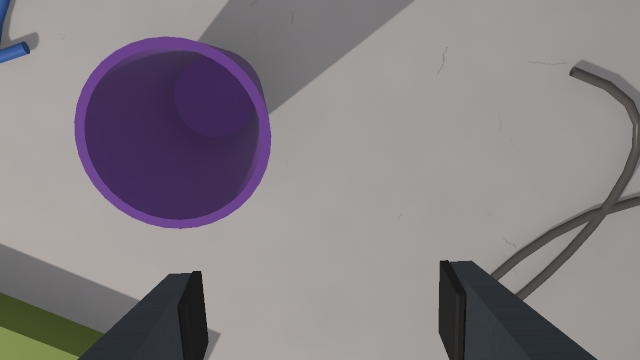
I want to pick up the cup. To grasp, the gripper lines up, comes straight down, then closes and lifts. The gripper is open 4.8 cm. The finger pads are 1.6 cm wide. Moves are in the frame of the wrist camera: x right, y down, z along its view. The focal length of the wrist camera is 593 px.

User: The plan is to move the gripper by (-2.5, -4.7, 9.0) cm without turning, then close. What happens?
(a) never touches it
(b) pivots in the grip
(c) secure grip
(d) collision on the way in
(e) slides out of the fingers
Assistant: c

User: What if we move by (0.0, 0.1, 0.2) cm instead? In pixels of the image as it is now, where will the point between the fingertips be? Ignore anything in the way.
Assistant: (322, 302)

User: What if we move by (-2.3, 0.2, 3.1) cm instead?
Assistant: (230, 284)
